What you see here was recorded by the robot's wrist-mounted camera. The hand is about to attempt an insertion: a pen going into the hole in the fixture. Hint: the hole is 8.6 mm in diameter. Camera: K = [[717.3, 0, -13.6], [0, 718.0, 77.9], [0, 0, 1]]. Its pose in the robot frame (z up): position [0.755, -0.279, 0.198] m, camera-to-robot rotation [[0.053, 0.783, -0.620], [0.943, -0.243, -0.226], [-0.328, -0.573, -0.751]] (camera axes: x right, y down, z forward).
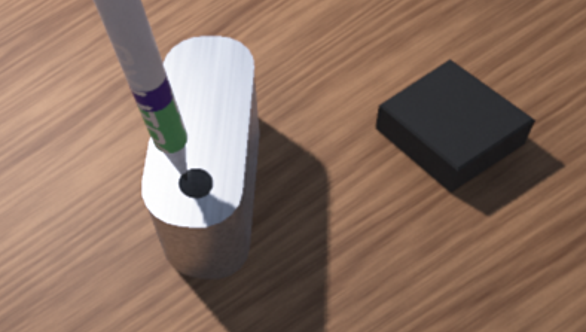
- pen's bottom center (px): (185, 179)
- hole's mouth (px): (195, 183)
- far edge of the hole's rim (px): (191, 168)
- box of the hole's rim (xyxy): [177, 167, 213, 198]
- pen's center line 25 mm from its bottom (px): (164, 123)
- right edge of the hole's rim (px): (213, 179)
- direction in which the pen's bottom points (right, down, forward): [0.39, 0.60, 0.70]
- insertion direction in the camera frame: [0.33, 0.57, 0.75]
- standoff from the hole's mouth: 0 mm
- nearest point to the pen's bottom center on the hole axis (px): (195, 182)
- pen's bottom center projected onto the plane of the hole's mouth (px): (186, 179)

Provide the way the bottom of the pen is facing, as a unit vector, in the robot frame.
[0.06, 0.06, -1.00]

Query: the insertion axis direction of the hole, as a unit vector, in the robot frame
[0.00, 0.00, -1.00]

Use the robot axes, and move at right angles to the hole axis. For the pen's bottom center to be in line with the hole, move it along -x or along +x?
+x

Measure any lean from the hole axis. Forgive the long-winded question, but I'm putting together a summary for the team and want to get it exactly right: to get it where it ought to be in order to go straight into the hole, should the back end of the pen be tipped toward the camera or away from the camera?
Toward

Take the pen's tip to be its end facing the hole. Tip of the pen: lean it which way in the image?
Left

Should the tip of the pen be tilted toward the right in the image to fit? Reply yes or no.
no

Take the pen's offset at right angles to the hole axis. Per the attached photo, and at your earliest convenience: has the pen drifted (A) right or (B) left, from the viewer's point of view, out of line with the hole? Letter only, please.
B

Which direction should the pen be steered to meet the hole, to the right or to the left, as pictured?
It should be steered to the right.

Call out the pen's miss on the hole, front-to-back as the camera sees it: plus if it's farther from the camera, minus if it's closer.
+1 mm

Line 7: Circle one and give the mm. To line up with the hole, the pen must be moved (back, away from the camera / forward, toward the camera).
Forward, toward the camera, 1 mm

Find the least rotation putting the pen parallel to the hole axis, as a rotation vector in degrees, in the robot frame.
[-3, 3, 0]
